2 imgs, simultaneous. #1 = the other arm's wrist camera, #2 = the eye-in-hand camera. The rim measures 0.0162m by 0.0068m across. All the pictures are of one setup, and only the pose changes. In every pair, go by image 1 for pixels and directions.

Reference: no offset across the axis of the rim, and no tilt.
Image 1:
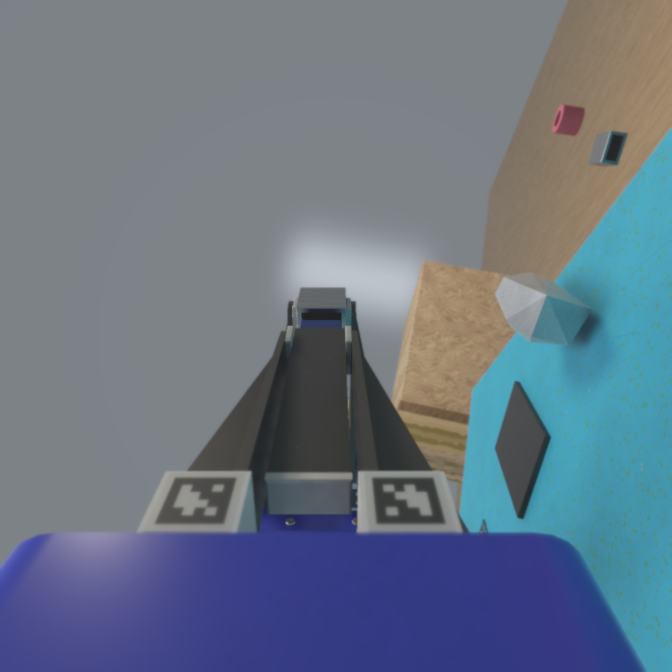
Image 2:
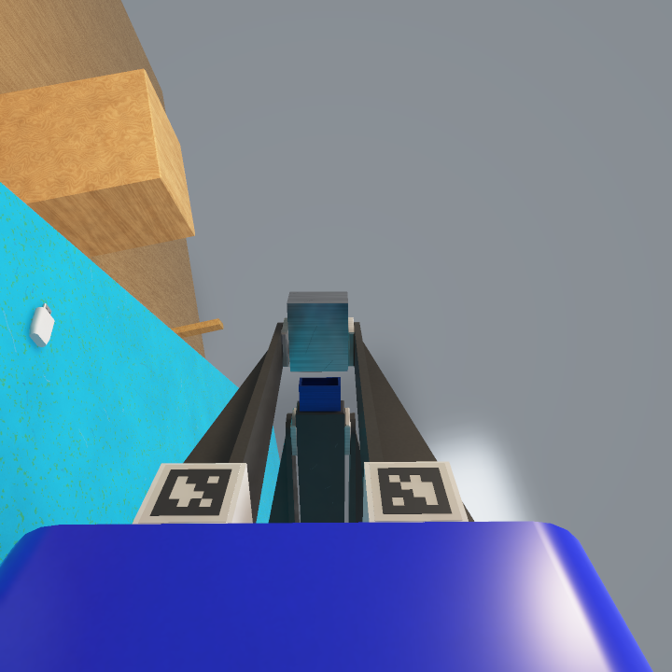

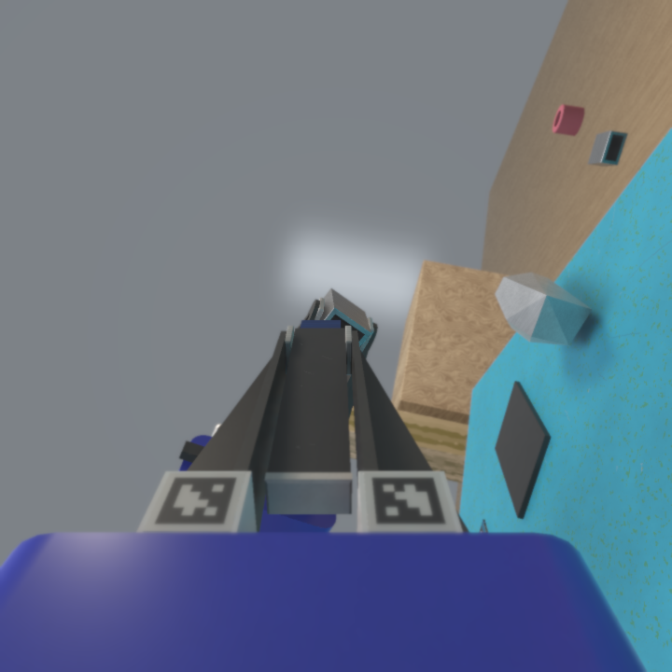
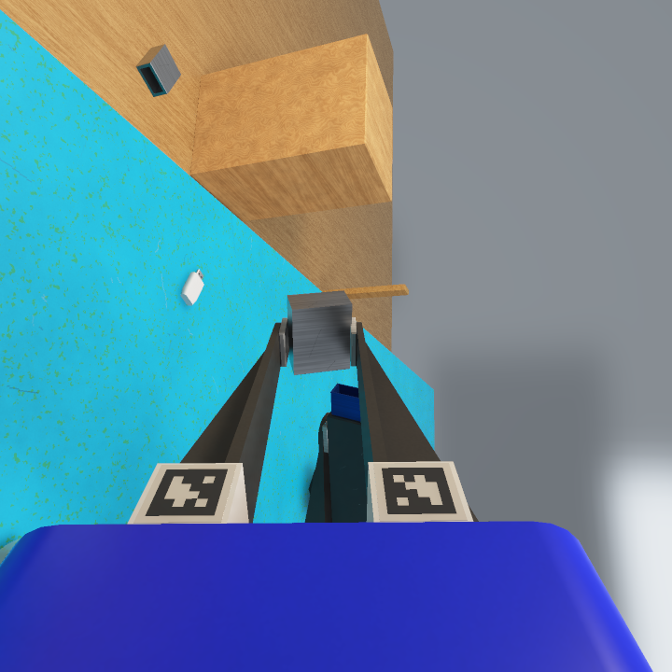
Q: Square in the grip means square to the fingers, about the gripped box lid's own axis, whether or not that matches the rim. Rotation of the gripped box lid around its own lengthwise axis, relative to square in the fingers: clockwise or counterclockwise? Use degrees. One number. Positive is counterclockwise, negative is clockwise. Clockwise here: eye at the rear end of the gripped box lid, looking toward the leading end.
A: 13.3
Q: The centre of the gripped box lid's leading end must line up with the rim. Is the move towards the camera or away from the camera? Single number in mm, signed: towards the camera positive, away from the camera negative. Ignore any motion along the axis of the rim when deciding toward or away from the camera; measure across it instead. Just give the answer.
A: 7.9
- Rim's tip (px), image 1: (321, 327)

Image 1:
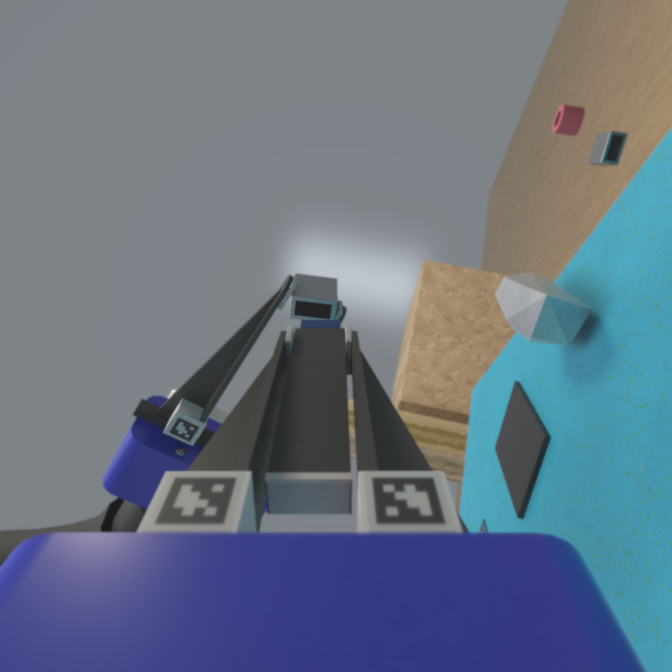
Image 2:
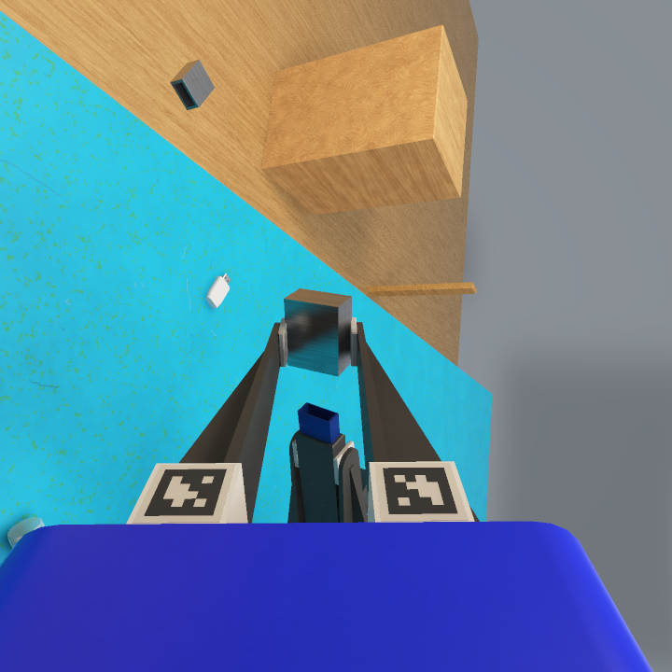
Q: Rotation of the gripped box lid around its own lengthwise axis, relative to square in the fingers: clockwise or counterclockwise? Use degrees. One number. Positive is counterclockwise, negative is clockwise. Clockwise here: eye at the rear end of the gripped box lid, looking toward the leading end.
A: -25.0
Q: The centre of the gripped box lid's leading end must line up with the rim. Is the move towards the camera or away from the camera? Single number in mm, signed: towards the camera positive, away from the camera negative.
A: 2.4
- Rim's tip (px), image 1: (321, 327)

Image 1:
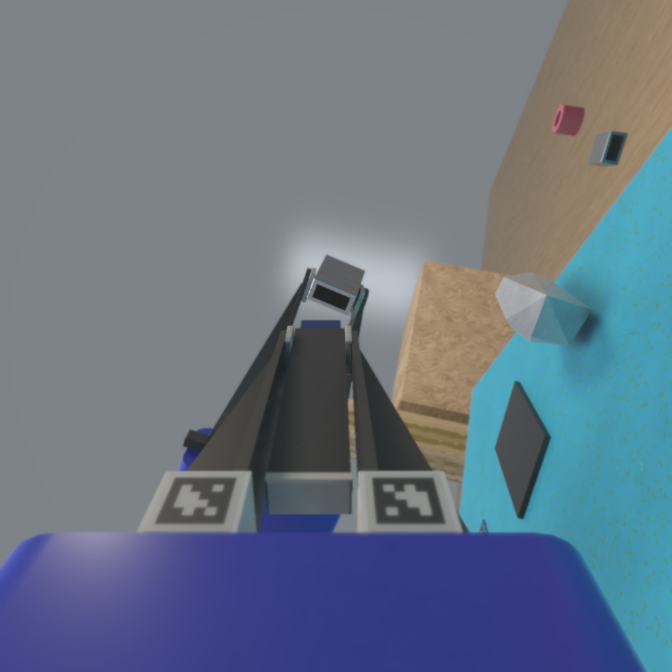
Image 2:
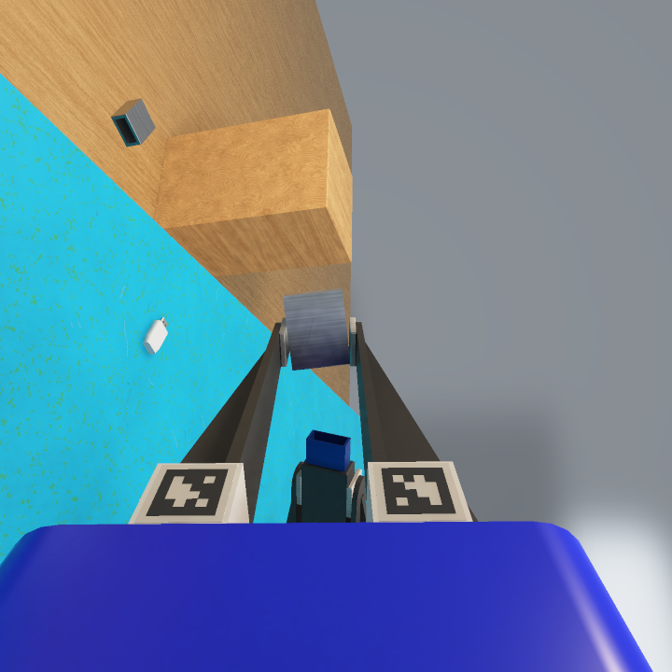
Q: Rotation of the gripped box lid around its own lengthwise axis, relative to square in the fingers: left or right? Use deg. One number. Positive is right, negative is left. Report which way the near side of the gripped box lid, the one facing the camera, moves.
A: 0.5
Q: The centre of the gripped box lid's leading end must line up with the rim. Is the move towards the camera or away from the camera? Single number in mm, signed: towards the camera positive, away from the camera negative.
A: -2.9
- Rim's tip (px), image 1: (321, 327)
